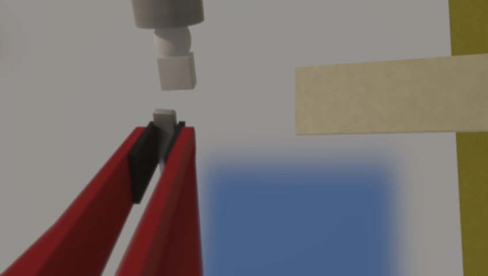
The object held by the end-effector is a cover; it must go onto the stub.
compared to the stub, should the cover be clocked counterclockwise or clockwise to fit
clockwise
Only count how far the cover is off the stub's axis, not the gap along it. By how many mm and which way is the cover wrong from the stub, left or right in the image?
6.4 mm right
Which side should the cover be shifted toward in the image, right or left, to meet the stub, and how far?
Left, 6.4 mm
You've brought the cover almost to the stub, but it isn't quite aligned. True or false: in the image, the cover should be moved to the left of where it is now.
True
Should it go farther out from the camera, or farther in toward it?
Farther in toward the camera, 5.1 mm.
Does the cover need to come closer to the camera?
Yes.
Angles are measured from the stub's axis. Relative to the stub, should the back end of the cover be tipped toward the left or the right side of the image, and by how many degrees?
Toward the right side, 2 degrees
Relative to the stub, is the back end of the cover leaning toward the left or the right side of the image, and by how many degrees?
Toward the left side, 2 degrees
